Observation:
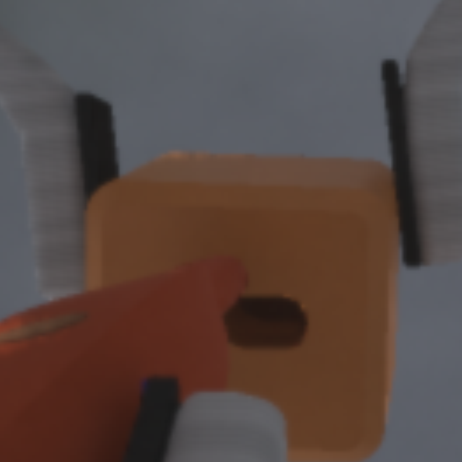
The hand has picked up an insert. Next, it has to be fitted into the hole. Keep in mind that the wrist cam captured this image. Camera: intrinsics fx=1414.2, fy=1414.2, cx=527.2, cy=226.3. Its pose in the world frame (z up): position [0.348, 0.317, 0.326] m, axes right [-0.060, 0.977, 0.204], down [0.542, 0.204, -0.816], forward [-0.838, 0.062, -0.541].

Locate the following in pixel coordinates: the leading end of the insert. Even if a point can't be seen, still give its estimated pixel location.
[208, 281]
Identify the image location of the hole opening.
[262, 322]
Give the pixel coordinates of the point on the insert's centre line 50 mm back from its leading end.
[23, 448]
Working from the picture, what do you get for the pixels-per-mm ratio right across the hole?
10.8
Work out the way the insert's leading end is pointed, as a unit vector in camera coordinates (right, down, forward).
[-0.01, -0.15, 0.99]
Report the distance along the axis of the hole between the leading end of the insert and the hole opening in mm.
Can't tell exactly when looking along the axis: probably 0 to 9 mm. A side view would help.
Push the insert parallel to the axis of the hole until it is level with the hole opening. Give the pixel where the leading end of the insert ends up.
[210, 279]
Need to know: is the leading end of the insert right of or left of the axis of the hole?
Left
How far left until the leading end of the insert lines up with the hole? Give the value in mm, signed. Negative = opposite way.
-4.6
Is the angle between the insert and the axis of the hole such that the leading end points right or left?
Right
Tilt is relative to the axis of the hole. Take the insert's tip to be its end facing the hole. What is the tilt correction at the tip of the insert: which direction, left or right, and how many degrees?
Left, 2°
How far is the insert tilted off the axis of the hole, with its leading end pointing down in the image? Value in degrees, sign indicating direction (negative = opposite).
0
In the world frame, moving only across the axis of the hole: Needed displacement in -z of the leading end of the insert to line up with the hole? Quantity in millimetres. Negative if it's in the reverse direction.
2.9
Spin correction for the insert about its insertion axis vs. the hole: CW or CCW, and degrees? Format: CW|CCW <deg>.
CW 16
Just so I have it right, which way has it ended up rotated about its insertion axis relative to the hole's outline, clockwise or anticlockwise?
Anticlockwise
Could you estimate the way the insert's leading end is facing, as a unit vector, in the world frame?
[-0.91, 0.02, -0.42]
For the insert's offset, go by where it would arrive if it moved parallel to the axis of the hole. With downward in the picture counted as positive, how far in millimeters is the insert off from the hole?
-4.2 mm
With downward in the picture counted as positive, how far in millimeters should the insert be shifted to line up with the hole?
+4.2 mm
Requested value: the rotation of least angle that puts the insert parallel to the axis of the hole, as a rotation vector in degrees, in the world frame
[-1, 0, 2]
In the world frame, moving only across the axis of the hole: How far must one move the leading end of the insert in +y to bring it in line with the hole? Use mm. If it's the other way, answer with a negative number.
5.4
